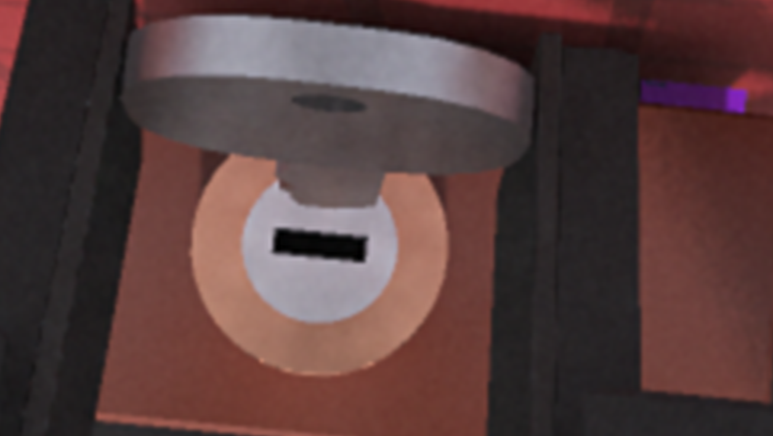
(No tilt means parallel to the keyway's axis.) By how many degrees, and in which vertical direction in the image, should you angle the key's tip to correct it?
2.1° up
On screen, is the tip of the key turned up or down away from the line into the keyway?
down
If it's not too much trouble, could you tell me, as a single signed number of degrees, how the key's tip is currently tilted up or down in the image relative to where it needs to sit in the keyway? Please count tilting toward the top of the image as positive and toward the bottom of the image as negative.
-2.1°
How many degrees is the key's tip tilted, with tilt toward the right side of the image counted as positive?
-2.0°
